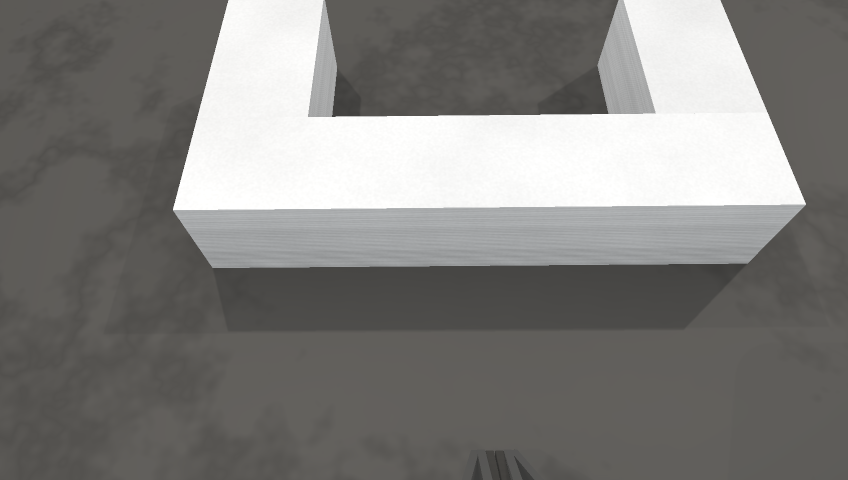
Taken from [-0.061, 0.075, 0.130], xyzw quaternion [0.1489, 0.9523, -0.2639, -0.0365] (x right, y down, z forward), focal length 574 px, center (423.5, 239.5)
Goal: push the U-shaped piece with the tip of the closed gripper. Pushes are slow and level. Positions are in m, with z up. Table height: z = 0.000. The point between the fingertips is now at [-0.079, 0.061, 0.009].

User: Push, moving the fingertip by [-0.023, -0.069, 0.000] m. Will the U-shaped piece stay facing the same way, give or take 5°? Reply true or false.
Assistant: true
